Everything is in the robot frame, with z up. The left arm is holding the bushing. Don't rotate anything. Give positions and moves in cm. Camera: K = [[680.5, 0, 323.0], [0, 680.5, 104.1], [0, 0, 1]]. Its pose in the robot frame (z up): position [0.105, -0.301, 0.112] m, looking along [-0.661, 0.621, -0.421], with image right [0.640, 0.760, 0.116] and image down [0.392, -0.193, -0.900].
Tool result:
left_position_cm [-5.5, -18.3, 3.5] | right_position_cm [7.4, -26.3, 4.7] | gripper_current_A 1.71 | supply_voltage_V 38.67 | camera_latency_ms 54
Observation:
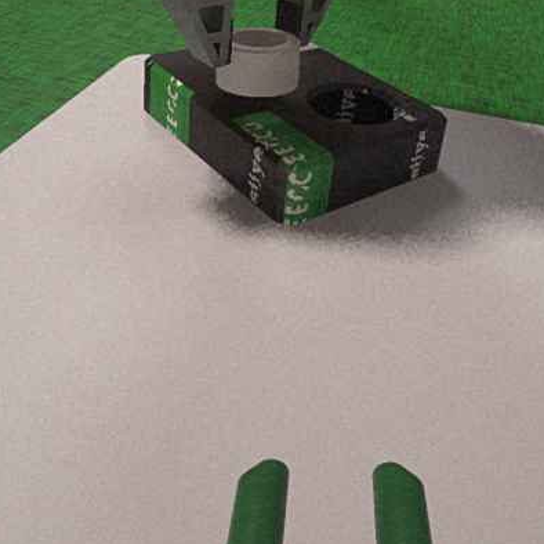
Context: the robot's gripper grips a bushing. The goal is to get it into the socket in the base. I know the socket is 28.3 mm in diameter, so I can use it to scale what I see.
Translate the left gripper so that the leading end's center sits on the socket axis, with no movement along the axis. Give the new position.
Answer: [-4.0, -15.5, 3.5]

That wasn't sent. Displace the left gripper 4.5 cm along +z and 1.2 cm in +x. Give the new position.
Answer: [-4.3, -18.3, 8.0]
